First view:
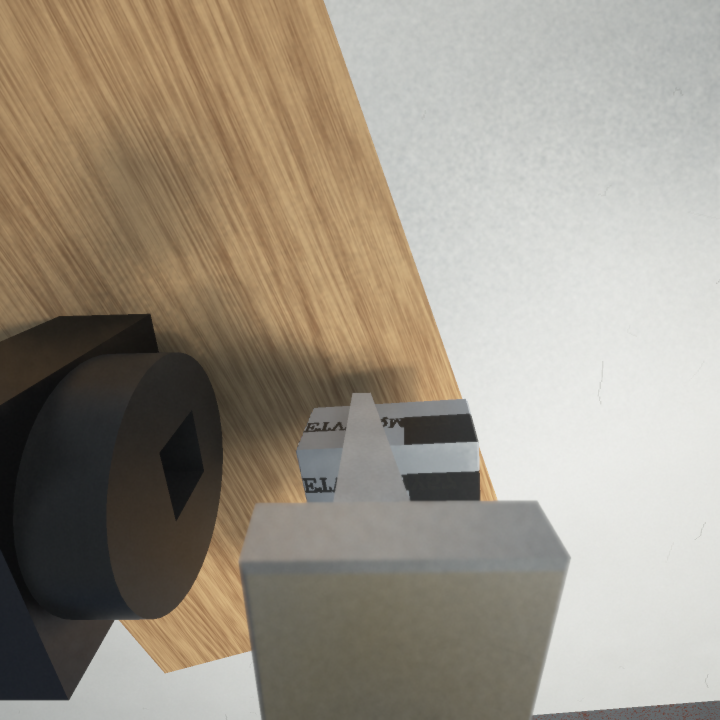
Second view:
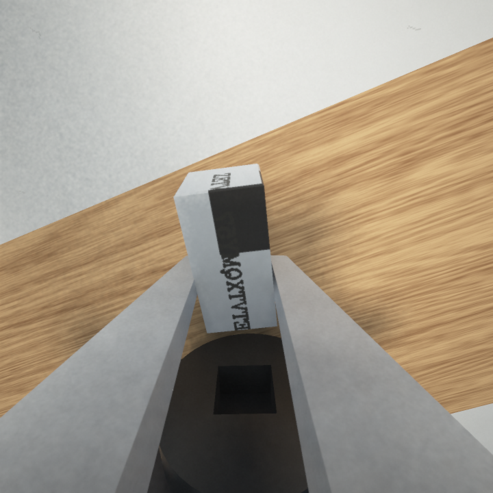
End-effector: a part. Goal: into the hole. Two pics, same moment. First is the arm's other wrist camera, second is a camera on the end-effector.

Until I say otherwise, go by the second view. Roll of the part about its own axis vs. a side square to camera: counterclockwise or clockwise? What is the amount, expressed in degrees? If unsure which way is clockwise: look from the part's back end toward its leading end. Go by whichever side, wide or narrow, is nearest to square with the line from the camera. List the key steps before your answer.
Across its leading end, its midline runs from (211, 310) to (272, 304)
Square to the camera, that would run from (211, 312) to (271, 302)
So it's rolled about 6° clockwise
=> clockwise, 6°
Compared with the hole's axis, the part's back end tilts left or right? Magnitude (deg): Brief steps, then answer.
Leading end at (241, 307)
50 mm back along its center line: (222, 186)
If it were straight, that would be at (237, 181)
The difference has a component of 15.5 px left
At about 3.06 px/mm, that's 15.5 / 3.06 = 5.1 mm
Its back end leans asin(5.1 / 50) = 6° that way, so its leading end points right
=> left, 6°
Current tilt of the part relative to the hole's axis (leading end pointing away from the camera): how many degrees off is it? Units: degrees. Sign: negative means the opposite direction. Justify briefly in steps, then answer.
If it were straight, the part would be seen about 56° from end-on
It's seen about 50° from end-on
Its back end leans 56 - 50 = 6° toward the camera, so its leading end points away from the camera
=> +6
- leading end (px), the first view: (311, 460)
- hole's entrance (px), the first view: (184, 463)
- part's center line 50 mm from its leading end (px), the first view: (464, 453)
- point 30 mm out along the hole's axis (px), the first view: (272, 461)
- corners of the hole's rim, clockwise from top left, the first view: (191, 409), (204, 471), (176, 522), (159, 452)
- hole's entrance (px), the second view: (244, 387)
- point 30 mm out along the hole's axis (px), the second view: (243, 334)
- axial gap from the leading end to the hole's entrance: 42.9 mm
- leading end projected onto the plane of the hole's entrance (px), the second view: (244, 387)
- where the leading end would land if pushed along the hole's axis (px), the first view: (184, 462)
